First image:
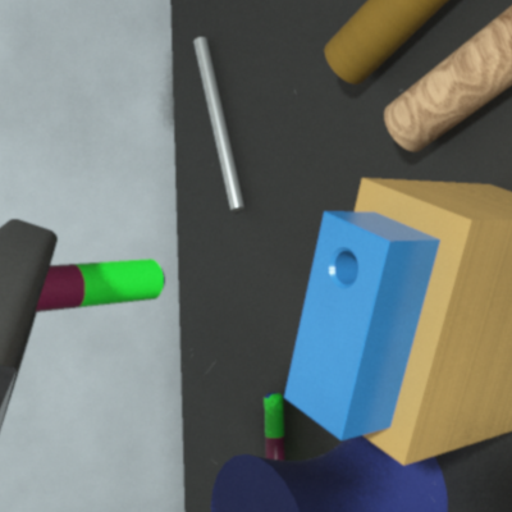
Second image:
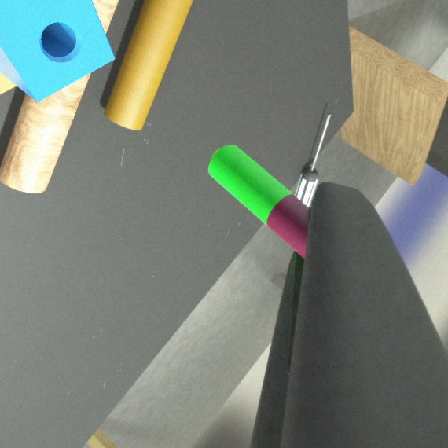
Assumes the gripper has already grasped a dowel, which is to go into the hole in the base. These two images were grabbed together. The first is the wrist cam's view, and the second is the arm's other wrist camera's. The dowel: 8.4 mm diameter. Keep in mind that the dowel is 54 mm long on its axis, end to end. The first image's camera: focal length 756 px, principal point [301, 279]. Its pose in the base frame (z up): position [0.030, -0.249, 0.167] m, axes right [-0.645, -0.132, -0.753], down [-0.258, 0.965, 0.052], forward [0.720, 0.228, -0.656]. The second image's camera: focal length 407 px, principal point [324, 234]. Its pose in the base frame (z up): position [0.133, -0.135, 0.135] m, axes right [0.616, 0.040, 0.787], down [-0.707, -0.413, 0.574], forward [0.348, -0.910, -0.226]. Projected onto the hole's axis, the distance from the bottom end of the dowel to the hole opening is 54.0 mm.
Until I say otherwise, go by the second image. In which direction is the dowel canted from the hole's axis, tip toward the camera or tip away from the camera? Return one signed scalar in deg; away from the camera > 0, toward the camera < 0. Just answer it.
2

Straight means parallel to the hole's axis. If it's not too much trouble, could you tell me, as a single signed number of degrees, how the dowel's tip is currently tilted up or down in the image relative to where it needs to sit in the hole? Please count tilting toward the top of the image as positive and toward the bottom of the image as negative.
+4°

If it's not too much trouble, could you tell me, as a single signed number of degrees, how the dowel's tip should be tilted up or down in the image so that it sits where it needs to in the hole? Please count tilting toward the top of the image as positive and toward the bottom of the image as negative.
-4°

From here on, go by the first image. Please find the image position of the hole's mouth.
[343, 267]

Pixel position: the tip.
[157, 278]

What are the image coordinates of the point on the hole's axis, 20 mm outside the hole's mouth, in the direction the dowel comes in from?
[282, 271]

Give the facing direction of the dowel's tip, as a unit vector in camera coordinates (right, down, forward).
[0.70, -0.07, 0.71]

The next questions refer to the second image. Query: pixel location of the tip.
[219, 157]

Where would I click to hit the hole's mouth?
[61, 41]

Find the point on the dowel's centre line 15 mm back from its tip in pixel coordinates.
[267, 199]

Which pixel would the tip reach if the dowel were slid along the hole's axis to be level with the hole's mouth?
[61, 42]

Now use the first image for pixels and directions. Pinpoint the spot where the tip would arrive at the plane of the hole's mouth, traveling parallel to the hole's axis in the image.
[343, 267]
